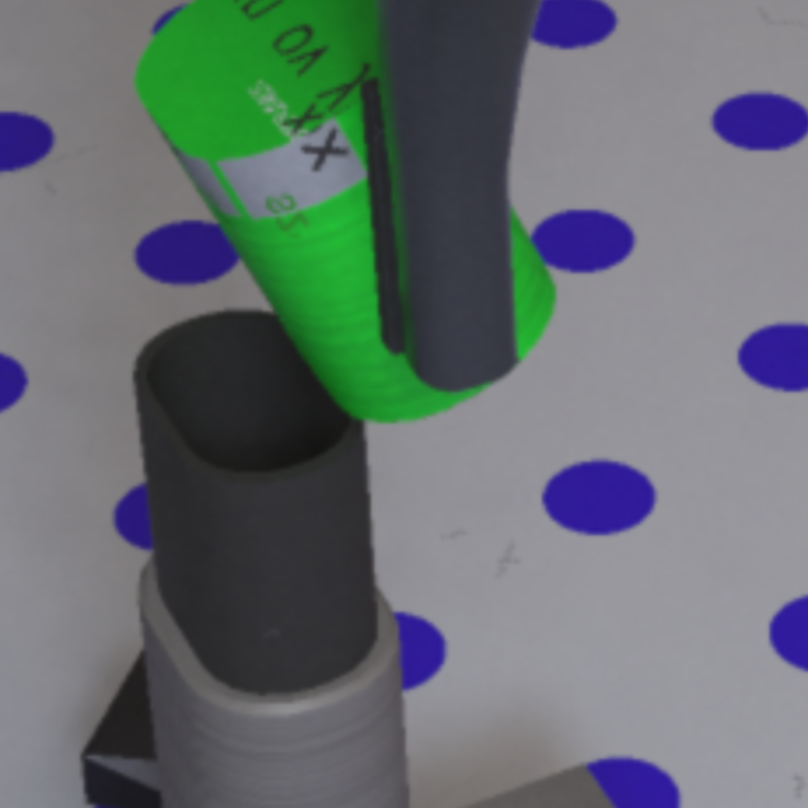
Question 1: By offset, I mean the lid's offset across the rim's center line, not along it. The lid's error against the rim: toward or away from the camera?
Away
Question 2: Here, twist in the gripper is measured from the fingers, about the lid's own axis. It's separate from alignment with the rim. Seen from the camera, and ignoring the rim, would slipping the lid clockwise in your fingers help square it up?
Yes
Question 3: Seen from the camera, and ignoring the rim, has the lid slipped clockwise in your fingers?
No
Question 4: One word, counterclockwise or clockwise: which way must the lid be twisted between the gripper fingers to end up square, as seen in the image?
clockwise
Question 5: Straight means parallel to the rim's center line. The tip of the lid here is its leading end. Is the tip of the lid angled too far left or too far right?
Too far right
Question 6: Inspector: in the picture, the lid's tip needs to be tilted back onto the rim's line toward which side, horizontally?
Left
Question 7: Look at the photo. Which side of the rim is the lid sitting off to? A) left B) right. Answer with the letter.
B
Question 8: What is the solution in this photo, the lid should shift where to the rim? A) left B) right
A
